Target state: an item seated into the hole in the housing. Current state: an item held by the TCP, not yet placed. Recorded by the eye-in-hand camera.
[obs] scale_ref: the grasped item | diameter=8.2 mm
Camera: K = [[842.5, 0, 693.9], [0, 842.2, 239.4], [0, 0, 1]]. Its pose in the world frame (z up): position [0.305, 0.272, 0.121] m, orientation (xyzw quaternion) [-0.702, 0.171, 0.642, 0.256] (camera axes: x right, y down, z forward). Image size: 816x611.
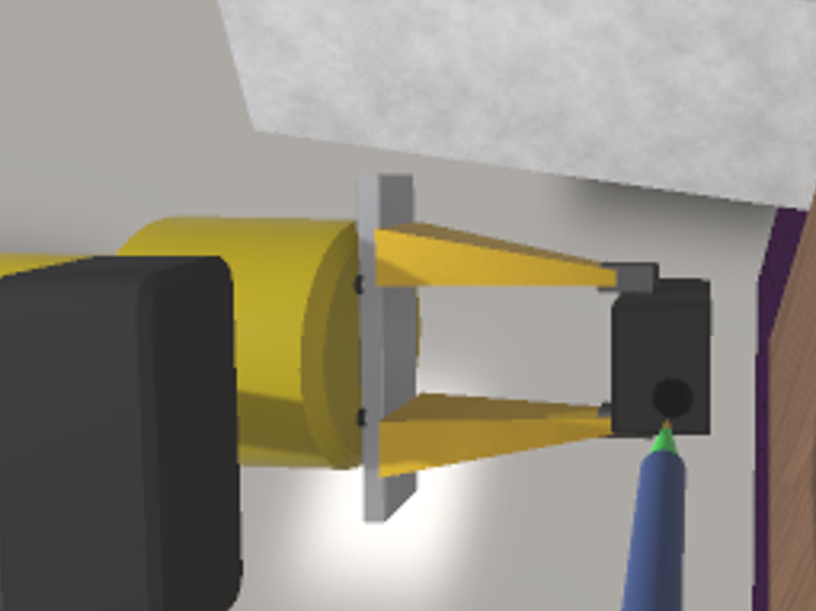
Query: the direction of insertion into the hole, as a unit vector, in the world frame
[-0.76, 0.65, -0.04]
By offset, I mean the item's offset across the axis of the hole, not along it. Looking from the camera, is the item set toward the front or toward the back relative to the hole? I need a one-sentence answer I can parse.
It is set toward the front.
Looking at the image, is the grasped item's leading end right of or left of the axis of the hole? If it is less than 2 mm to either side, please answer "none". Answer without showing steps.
none
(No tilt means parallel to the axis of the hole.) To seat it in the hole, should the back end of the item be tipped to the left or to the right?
left
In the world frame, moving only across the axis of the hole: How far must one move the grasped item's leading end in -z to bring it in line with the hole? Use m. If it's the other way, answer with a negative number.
0.0006
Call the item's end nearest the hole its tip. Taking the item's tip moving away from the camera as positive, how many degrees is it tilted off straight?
-8°
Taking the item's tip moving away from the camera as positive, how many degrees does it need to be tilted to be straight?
8°
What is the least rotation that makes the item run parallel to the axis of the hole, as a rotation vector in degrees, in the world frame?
[-1, -1, 8]
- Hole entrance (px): (672,398)
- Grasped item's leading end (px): (666,422)
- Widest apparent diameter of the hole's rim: 40 px
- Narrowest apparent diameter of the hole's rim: 39 px
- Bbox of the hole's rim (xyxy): [652, 378, 692, 417]
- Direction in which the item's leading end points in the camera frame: [0.00, -0.23, 0.97]
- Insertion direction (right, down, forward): [0.01, -0.09, 1.00]
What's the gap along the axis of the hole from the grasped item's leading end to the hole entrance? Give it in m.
Can't tell exactly at this size: about 0.0240 to 0.0450 m. A closer look would settle it.
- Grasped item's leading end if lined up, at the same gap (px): (667,435)
